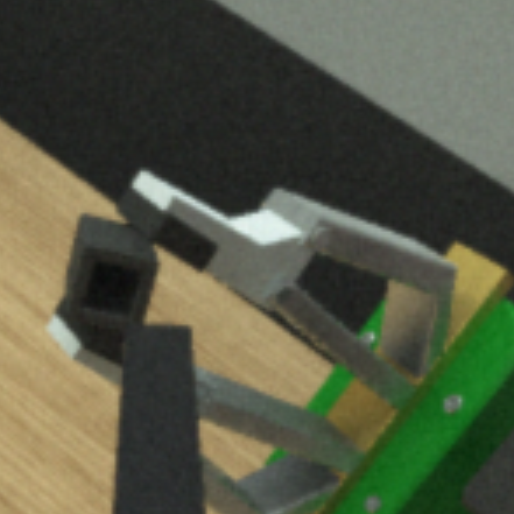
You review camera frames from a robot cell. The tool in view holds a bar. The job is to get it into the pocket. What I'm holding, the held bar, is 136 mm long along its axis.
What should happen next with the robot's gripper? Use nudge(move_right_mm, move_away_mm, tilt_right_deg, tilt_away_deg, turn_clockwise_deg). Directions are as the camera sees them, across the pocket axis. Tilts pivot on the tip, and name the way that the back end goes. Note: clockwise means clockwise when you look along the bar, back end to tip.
nudge(-5.2, 12.6, 5, 1, 14)
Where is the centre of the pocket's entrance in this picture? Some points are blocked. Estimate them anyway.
(113, 290)
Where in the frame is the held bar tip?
(157, 356)
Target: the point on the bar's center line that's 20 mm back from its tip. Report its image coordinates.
(157, 414)
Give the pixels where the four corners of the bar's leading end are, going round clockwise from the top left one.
(124, 323), (191, 324), (188, 387), (123, 386)
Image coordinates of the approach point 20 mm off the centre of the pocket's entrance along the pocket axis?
(119, 323)
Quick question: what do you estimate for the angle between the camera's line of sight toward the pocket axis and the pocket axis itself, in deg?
19 degrees
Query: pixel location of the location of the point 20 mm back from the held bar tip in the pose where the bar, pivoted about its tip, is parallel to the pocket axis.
(171, 413)
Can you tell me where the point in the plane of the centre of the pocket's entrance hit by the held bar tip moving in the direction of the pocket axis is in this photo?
(124, 226)
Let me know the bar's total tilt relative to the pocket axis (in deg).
6 degrees
